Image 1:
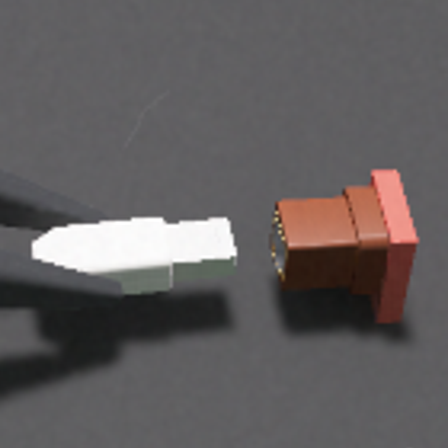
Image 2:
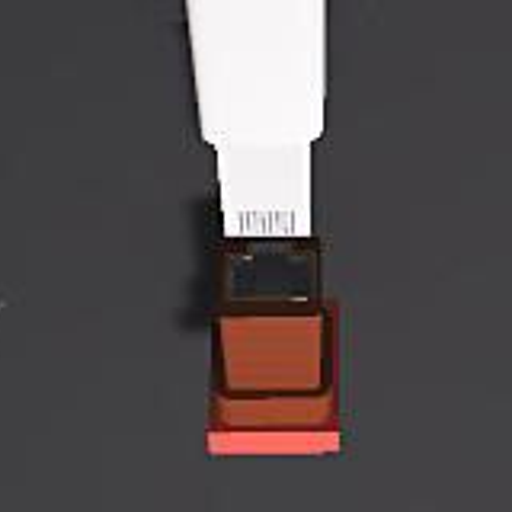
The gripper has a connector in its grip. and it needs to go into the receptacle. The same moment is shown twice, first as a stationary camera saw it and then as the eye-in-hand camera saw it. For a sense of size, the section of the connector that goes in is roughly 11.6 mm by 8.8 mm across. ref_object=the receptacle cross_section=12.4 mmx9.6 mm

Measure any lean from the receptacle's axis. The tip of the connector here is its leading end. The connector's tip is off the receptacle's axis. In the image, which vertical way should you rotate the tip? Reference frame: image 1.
Down
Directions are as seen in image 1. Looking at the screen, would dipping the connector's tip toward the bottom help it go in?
Yes
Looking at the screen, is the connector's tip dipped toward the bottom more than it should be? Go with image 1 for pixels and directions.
No
